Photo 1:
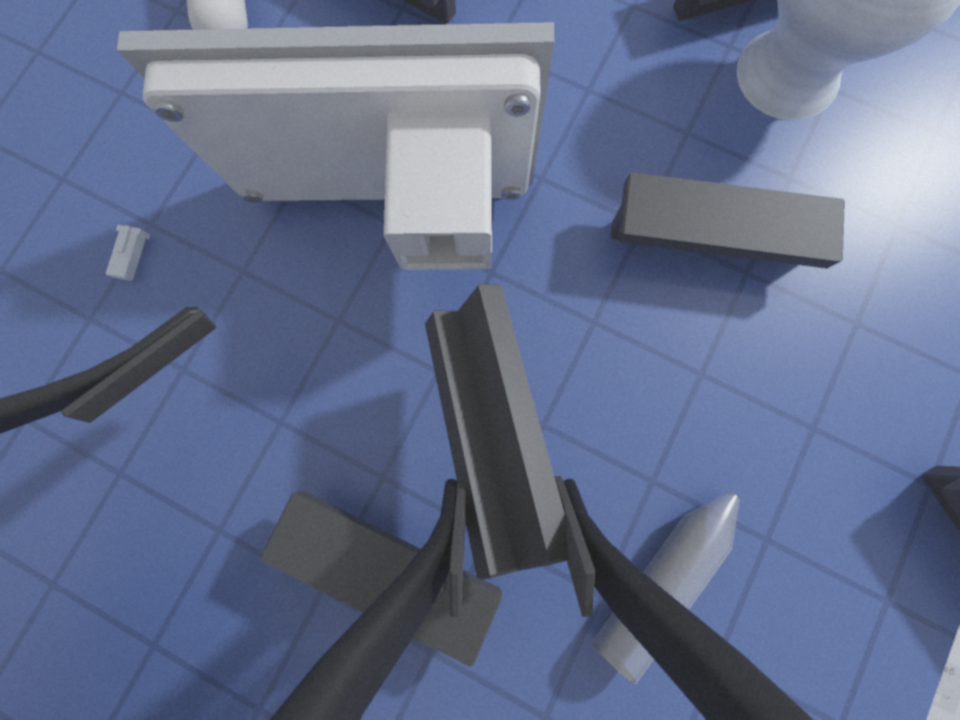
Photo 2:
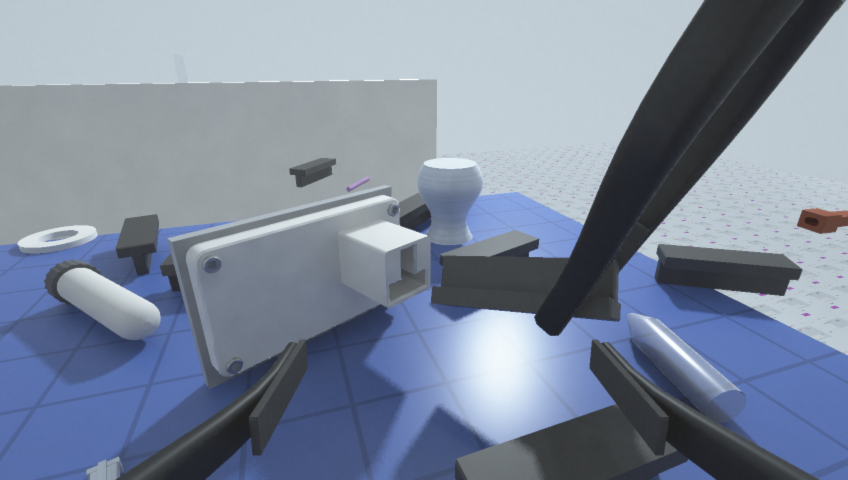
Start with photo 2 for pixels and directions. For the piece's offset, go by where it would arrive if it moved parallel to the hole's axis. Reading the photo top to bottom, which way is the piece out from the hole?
Toward the top
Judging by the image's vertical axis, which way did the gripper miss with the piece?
Up
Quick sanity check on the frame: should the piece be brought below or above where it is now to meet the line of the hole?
Below
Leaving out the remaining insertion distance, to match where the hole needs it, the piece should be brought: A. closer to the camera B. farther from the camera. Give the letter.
A
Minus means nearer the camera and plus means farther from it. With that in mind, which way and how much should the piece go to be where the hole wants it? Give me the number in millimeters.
-8.2 mm
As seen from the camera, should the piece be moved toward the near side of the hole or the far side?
near
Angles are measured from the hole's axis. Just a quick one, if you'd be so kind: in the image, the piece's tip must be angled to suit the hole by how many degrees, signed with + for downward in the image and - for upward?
-17.2°
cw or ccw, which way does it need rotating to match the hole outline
ccw
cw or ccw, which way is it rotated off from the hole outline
cw
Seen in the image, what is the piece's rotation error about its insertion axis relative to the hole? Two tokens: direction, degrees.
clockwise 29.0
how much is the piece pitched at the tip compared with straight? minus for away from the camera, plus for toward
+4.0°
